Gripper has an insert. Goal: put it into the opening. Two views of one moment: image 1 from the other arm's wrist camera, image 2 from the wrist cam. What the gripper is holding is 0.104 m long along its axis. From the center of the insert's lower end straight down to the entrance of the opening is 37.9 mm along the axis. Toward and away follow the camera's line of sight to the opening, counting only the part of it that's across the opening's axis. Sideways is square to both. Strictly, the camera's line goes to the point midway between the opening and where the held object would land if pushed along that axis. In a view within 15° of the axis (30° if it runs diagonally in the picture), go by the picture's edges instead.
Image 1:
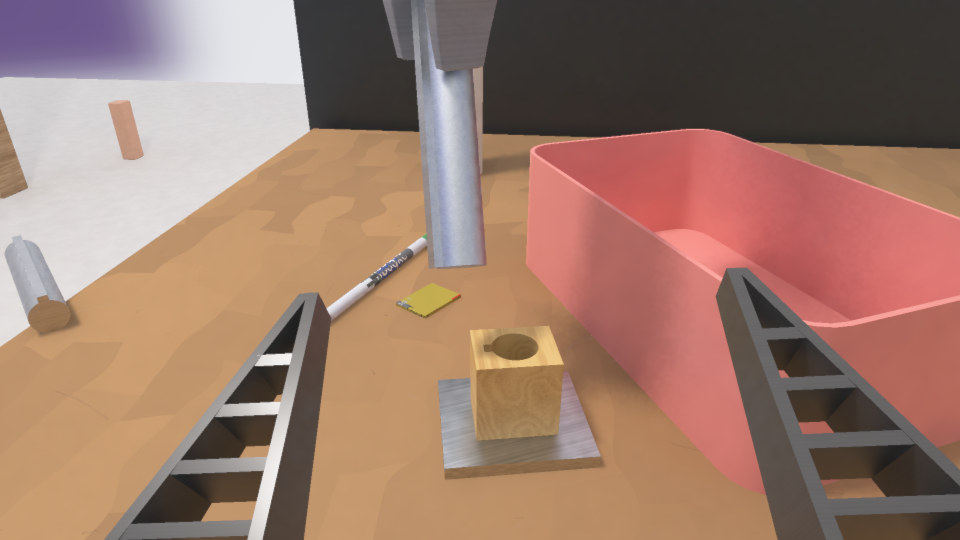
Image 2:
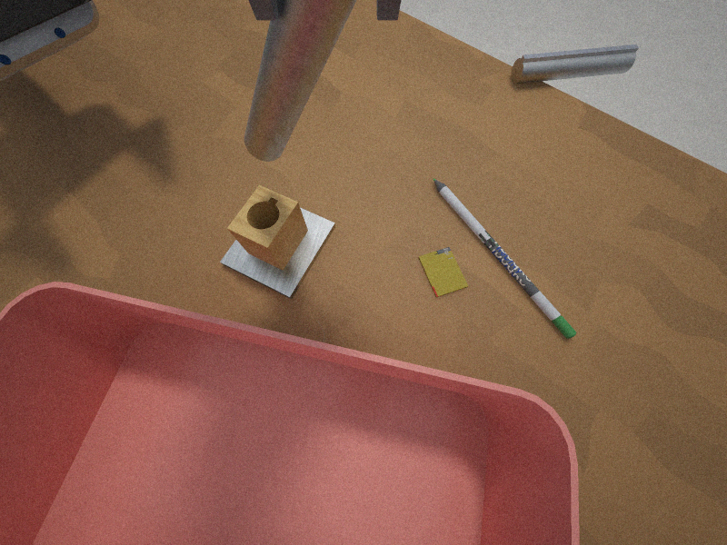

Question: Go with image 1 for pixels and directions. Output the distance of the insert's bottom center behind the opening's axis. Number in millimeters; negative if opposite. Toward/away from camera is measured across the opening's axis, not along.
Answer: -2.1
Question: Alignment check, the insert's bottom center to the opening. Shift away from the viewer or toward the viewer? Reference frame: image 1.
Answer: away
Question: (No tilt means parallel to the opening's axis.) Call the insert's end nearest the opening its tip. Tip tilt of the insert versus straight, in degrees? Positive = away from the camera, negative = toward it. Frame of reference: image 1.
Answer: -30°
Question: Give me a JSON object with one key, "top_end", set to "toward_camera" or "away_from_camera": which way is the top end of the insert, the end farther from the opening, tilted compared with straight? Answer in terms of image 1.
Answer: {"top_end": "away_from_camera"}
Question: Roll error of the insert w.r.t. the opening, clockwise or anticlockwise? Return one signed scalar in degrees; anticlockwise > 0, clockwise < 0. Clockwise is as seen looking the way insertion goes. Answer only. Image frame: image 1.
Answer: +27
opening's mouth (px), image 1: (514,346)
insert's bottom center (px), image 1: (461,266)
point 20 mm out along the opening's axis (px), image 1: (516,304)
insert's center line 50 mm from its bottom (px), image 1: (452,138)
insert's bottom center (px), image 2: (264,143)
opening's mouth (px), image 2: (263,214)
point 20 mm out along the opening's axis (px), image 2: (251,195)
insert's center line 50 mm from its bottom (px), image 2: (287,76)
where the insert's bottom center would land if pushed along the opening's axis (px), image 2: (282,188)
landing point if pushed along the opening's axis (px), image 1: (462,348)
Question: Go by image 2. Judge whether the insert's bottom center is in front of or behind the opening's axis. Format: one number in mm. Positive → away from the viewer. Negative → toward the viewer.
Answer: +12.3
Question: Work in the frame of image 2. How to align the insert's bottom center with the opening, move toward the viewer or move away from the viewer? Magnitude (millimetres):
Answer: toward, 12.3 mm
